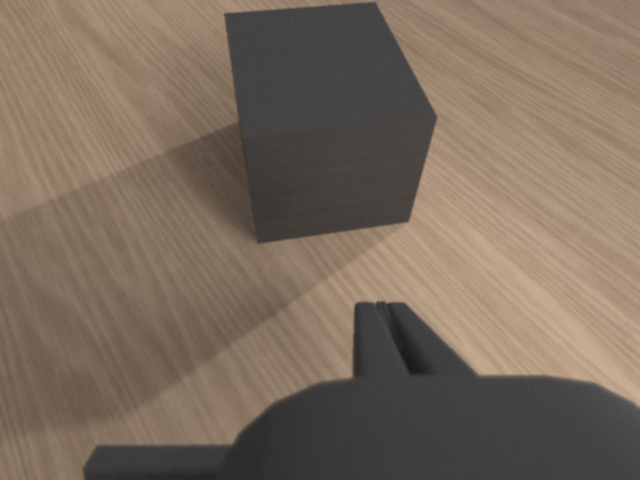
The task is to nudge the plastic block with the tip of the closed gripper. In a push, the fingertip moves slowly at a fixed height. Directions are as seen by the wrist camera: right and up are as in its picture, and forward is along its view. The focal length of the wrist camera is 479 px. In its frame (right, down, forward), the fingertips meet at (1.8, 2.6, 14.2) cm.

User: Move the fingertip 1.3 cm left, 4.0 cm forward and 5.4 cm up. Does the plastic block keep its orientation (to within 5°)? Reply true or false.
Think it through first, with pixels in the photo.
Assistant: The push goes from (379, 327) to (330, 166).
In the photo, it goes mostly up.
The center of mass is at (318, 119). Projected to the push's height, it's at (317, 125).
The push's line passes through the center of mass.
Pushing up, through the center of mass, slides it with almost no turn.
Answer: true

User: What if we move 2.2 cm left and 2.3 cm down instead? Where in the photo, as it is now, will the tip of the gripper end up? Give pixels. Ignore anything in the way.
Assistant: (304, 404)

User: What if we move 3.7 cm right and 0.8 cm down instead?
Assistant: (504, 353)

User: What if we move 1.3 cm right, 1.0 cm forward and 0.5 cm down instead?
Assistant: (414, 337)

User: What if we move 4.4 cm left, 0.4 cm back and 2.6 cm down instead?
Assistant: (229, 419)

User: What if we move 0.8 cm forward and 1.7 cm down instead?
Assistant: (375, 377)
